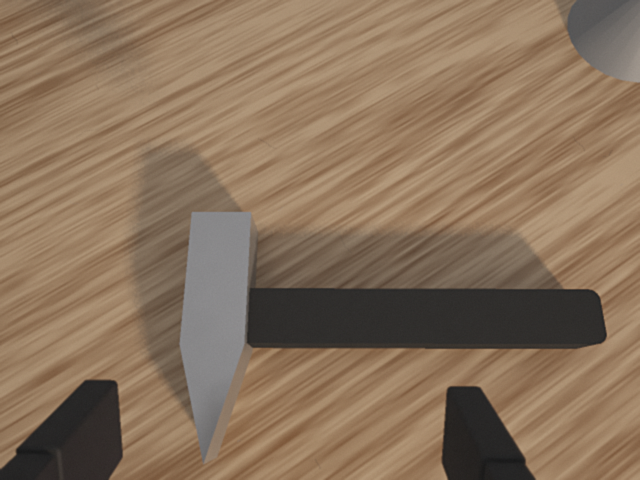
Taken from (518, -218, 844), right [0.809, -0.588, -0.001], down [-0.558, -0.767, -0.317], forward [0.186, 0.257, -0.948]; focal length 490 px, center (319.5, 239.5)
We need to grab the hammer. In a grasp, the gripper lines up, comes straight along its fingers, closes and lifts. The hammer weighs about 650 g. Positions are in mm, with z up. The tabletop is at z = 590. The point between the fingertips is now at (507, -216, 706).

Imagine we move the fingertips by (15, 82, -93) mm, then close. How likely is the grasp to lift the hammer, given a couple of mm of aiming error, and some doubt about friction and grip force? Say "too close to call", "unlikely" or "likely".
likely
